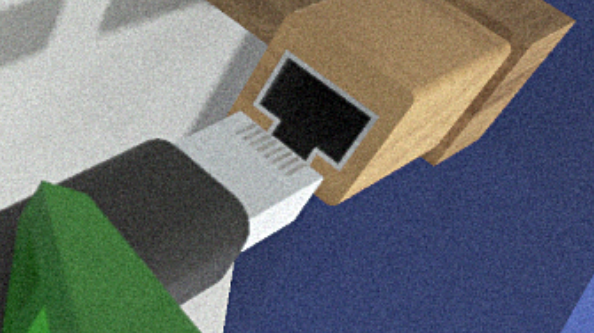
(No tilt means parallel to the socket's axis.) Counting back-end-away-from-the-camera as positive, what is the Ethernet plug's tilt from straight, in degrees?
4 degrees
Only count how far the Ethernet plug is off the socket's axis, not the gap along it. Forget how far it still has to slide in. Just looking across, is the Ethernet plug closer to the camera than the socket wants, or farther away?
farther away
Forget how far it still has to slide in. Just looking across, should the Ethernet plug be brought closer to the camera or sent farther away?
closer
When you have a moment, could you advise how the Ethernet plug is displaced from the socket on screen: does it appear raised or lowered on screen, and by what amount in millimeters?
Lowered, 3.3 mm
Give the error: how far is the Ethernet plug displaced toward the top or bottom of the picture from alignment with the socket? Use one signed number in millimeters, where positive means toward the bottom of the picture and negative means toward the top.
+3.3 mm
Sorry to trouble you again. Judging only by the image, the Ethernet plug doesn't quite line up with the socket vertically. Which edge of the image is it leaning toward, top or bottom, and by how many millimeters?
Bottom, 3.3 mm
